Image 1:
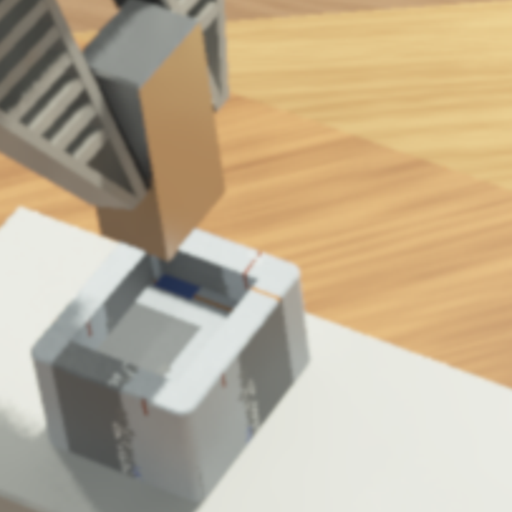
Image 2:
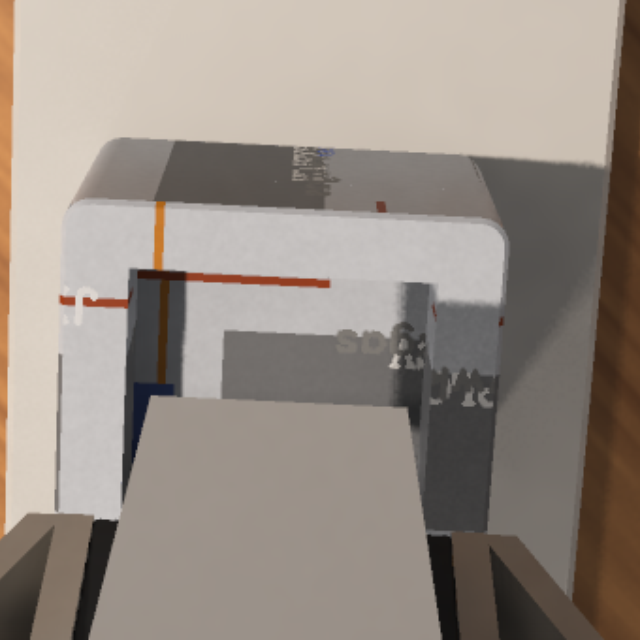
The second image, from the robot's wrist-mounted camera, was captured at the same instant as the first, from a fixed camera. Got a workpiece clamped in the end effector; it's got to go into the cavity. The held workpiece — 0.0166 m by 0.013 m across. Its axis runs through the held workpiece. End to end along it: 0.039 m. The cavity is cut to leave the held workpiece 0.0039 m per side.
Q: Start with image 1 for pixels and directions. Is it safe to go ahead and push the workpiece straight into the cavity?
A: Yes. It's lined up and straight, so guide it straight in.
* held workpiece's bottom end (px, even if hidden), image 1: (164, 216)
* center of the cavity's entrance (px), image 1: (166, 309)
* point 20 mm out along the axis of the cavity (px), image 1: (151, 226)
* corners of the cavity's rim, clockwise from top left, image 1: (155, 240), (259, 278), (177, 381), (70, 340)
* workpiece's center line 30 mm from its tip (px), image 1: (141, 82)
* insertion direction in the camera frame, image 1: [-0.01, 0.80, 0.60]
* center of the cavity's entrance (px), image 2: (277, 400)
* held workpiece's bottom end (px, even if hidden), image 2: (274, 491)
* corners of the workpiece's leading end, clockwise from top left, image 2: (159, 400), (397, 412), (386, 580), (153, 569)
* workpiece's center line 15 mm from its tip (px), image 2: (268, 602)
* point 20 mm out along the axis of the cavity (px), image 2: (271, 508)
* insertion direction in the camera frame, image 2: [-0.01, -0.20, 0.98]
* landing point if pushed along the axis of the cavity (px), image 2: (281, 363)
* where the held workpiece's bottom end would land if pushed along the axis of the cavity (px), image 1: (181, 316)
